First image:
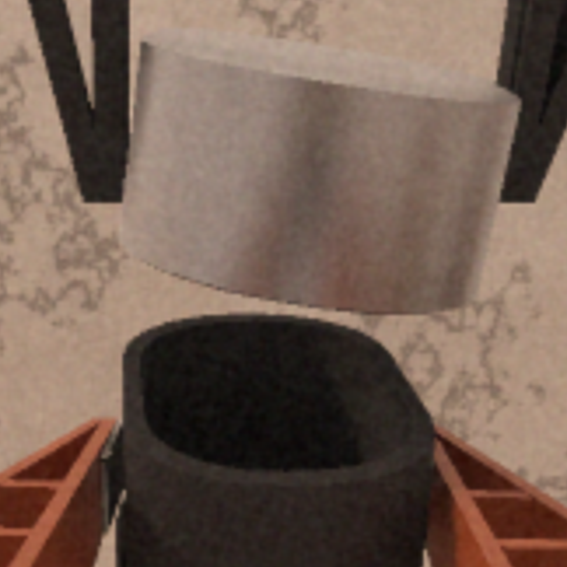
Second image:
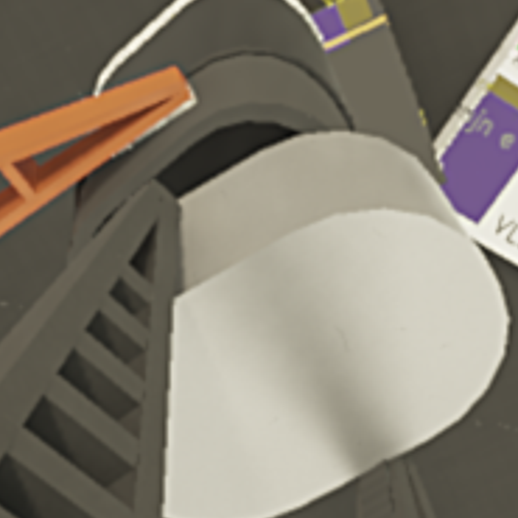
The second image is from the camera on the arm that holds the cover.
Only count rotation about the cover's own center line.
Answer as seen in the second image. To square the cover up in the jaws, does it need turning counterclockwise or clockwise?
Counterclockwise
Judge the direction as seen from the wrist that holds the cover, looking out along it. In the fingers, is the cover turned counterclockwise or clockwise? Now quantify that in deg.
Clockwise, 10°
